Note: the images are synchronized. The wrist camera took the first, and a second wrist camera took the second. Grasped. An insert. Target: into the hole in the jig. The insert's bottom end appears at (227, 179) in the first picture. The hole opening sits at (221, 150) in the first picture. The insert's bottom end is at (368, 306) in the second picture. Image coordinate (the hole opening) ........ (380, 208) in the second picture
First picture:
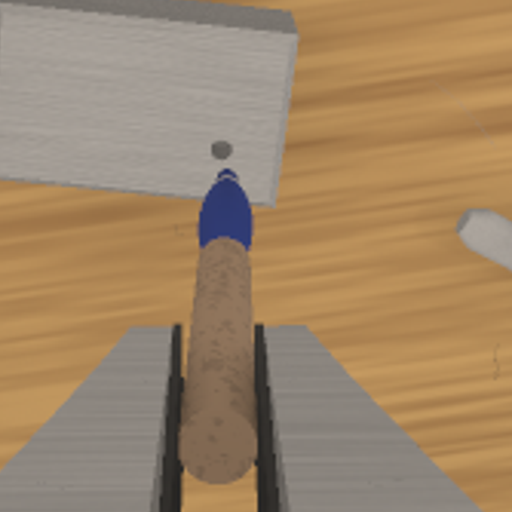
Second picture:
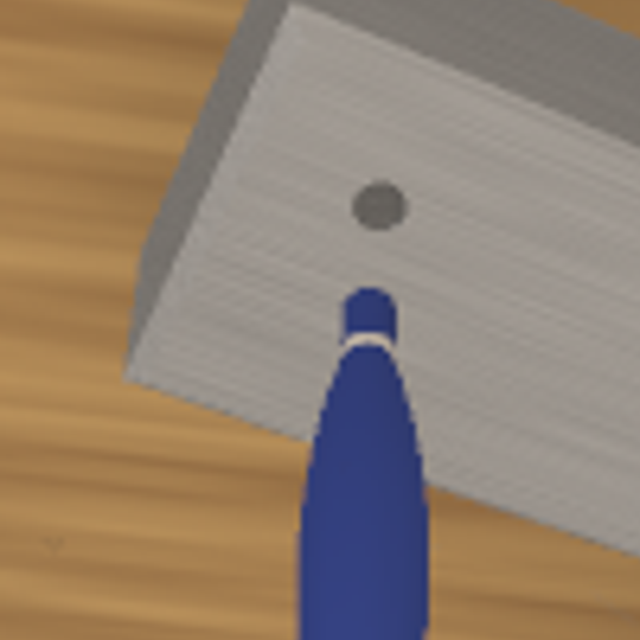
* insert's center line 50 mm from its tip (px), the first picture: (223, 288)
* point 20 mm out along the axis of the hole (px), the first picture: (222, 194)
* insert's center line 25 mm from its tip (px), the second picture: (363, 568)
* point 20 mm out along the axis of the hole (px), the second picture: (383, 359)
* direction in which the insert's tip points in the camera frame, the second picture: [0.02, -0.81, 0.58]
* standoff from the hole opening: 13.8 mm
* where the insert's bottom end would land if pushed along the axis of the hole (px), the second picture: (367, 206)
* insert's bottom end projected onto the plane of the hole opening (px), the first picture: (226, 150)
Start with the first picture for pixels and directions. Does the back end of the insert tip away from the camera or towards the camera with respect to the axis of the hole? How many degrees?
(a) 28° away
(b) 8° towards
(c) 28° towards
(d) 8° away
b
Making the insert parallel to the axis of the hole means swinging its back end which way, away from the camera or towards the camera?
away
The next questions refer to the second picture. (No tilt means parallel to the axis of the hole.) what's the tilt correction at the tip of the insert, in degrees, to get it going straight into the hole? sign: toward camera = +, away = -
-8°
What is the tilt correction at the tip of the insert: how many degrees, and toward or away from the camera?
8° away from the camera
